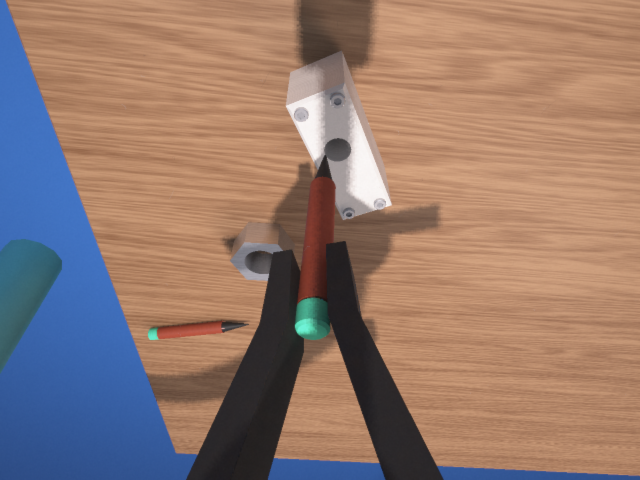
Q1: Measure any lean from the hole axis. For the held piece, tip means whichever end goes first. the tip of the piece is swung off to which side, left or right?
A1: right
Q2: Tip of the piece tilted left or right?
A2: Right
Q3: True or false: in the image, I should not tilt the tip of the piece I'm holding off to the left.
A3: False
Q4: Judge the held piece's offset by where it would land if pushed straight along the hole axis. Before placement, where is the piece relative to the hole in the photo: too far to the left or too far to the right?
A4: It's too far to the left.
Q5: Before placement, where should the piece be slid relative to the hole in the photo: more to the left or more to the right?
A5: It should be slid more to the right.
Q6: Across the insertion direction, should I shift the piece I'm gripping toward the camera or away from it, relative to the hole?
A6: I should shift it away from the camera.
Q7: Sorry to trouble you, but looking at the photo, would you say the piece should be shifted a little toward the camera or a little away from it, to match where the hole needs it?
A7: away
